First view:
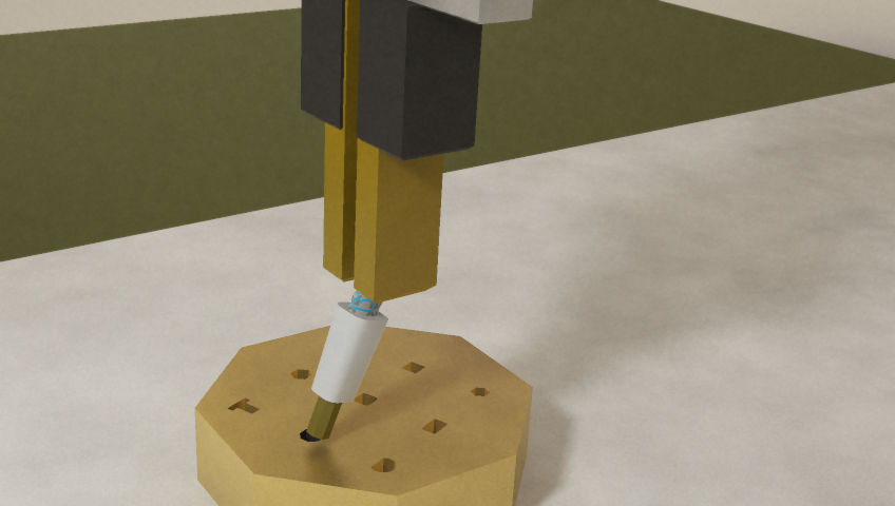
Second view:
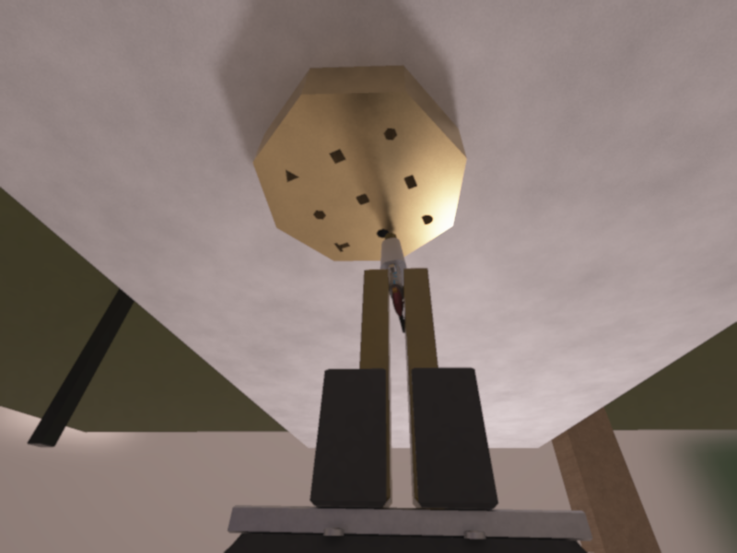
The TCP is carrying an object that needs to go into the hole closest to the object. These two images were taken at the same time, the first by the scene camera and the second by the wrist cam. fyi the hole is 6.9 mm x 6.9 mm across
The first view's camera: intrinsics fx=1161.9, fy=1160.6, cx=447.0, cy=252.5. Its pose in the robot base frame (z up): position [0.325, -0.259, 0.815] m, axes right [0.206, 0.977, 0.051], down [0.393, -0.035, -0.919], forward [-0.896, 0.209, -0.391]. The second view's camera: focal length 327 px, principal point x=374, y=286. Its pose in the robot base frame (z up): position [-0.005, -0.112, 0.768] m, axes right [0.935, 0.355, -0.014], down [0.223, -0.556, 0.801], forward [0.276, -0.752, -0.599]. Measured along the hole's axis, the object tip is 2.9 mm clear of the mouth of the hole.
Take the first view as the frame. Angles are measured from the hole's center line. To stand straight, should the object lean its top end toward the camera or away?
toward
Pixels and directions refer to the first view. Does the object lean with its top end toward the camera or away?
away
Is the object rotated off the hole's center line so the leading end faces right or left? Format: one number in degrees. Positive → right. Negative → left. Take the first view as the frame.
-18.6
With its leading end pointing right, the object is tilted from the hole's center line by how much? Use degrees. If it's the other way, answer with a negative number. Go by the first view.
-18.6
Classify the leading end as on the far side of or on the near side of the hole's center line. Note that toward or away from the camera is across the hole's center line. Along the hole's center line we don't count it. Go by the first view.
near side
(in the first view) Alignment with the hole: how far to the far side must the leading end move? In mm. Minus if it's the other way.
4.0
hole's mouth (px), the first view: x=312, y=435
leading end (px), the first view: x=317, y=433
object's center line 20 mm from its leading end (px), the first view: x=341, y=369
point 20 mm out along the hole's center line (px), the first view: x=312, y=373
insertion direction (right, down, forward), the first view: [-0.05, 0.92, 0.39]
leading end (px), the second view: x=390, y=238
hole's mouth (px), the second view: x=382, y=233
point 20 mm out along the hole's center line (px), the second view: x=382, y=261
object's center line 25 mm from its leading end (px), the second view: x=393, y=259
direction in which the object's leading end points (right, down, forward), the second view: [0.00, -0.54, 0.84]
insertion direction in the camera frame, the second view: [0.01, -0.80, 0.60]
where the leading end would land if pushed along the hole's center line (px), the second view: x=390, y=234
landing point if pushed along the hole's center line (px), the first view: x=317, y=442
